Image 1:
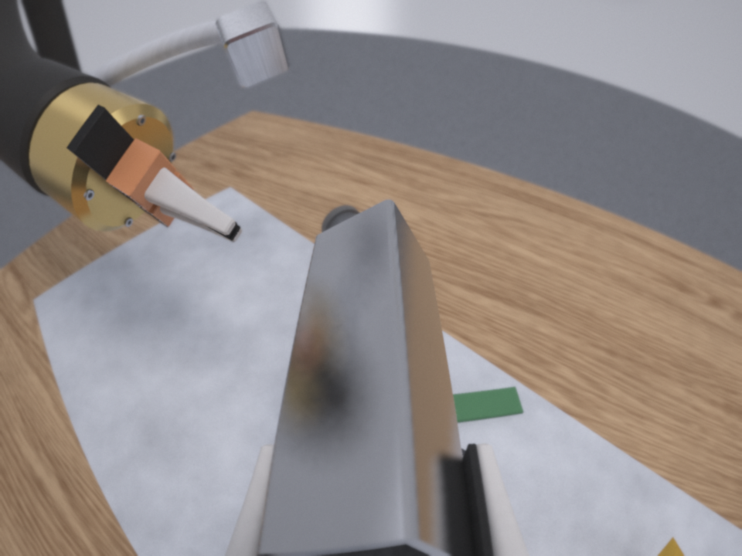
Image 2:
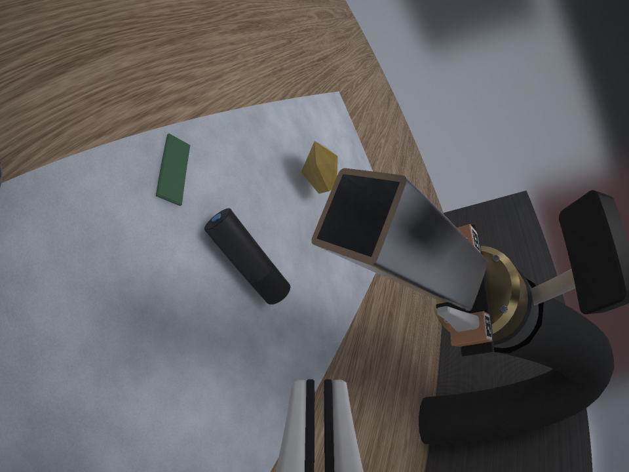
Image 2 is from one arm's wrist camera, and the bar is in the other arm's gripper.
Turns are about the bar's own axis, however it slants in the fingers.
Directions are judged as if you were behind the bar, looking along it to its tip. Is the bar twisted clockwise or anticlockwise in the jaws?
Anticlockwise
